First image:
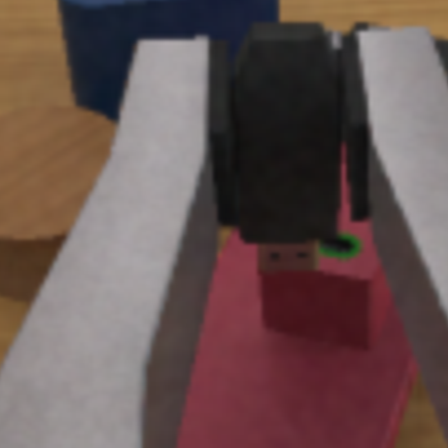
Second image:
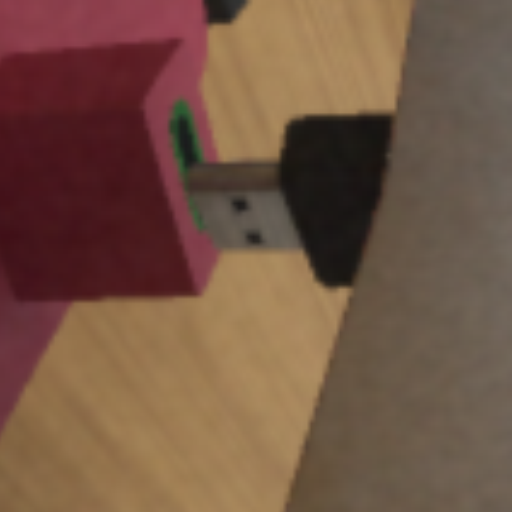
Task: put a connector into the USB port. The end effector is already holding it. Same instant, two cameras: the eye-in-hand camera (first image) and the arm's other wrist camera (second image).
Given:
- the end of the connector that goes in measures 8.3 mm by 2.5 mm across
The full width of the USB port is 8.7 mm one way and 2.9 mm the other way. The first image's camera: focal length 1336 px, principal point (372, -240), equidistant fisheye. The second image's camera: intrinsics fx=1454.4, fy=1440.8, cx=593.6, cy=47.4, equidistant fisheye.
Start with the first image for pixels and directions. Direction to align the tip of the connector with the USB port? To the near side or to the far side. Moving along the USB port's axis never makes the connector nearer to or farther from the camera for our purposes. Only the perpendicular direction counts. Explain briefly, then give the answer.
The first image: tip at (289, 265), USB port at (324, 242)
The second image: tip at (203, 208), USB port at (192, 166)
Let g be the gap along the axis, d the offset away from the first image's camera, and s the offset to the right in the first image
s ≈ -5.0 mm
In the first image it looks -3.0 mm out along the axis: 0.7 g + 0.71 d + 0.01 s = -3.0
In the second image it looks 2.9 mm across the axis (down is positive): -0.75 d + 0.66 s = 2.9
Solving: g = 4.2 mm, d = -8.3 mm
So: far side
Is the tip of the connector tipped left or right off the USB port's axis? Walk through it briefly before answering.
Tip at (289, 265)
30 mm back along its center line: (287, 94)
If it were straight, that would be at (277, 94)
The difference has a component of 10.4 px right
At about 8.36 px/mm, that's 10.4 / 8.36 = 1.2 mm
Its back end leans asin(1.2 / 30) = 2° that way, so its tip points left
So: left
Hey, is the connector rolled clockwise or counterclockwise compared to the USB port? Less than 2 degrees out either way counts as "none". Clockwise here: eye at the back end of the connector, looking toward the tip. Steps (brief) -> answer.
Across its tip, its midline runs from (258, 266) to (319, 265)
Matched to the USB port, that would run from (259, 259) to (318, 272)
So it's rolled about 20° counterclockwise
So: counterclockwise
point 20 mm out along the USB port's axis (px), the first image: (319, 136)
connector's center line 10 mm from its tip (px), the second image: (346, 204)
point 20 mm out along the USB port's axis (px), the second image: (456, 148)
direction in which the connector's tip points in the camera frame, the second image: [-1.00, 0.05, 0.06]
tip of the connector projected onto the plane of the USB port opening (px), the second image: (147, 211)
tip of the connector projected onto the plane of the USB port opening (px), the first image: (290, 286)
